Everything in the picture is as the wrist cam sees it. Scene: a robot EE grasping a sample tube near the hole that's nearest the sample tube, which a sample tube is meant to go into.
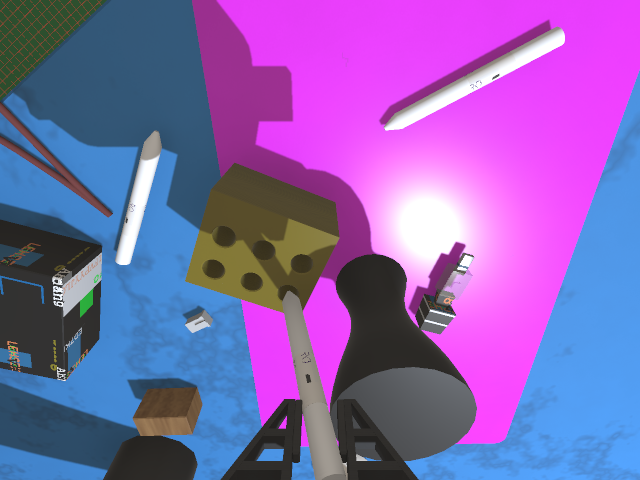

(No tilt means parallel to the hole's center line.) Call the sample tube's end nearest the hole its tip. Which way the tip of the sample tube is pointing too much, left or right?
It points too much to the left.
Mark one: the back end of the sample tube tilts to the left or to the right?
right
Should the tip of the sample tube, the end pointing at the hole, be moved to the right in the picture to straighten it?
Yes
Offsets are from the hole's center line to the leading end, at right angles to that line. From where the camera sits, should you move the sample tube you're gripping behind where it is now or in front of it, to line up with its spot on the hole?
Behind
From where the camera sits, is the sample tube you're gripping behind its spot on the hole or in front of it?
In front
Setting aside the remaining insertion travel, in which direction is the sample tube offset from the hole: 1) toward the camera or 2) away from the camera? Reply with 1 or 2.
1
